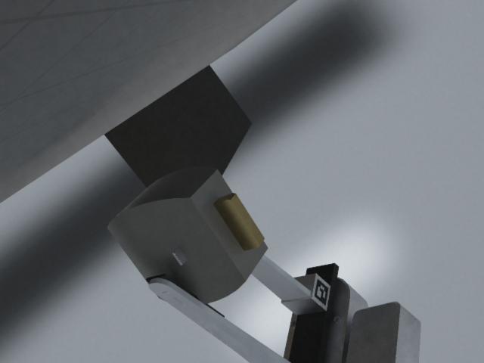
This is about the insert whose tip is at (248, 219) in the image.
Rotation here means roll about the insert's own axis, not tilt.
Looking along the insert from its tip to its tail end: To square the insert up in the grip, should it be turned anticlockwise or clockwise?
Anticlockwise
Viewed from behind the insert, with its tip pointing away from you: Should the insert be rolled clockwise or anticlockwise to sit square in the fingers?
Clockwise
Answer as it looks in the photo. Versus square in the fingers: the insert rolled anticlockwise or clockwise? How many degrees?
Clockwise, 20°
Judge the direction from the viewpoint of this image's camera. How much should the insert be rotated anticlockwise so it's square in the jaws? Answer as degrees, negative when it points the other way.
20
